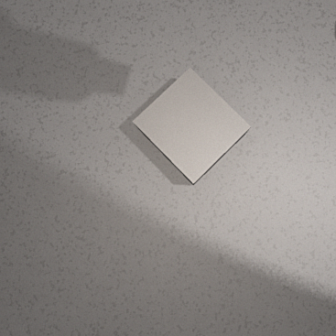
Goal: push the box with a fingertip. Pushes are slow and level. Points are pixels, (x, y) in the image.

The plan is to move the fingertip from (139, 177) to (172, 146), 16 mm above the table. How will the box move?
It slides along with almost no turn.
